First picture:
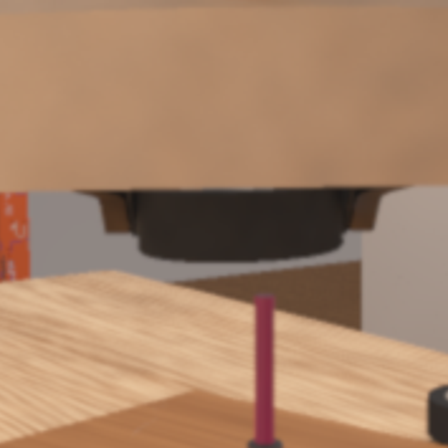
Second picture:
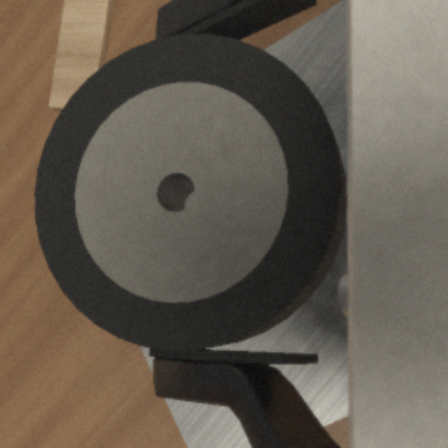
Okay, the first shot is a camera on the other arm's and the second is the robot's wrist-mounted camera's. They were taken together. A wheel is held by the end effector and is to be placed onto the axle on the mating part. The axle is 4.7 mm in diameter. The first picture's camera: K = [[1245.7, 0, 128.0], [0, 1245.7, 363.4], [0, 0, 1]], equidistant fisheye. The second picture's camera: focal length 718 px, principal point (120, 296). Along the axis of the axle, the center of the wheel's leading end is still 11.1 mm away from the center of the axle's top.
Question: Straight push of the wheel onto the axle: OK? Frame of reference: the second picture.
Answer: No. Move the wheel 5.4 mm toward the top of the picture. Then guide it straight on.
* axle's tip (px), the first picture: (264, 295)
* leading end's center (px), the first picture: (240, 248)
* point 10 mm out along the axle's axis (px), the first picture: (264, 252)
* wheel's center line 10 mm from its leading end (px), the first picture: (239, 204)
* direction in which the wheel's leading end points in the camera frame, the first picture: [0.05, 0.97, 0.23]
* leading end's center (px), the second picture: (201, 206)
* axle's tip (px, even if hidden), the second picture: (214, 187)
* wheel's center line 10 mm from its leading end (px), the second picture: (184, 197)
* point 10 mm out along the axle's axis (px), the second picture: (200, 176)
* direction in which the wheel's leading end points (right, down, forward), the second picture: [0.36, 0.02, 0.93]
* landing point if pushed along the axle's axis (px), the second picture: (216, 216)
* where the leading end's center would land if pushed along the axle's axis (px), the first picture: (241, 296)
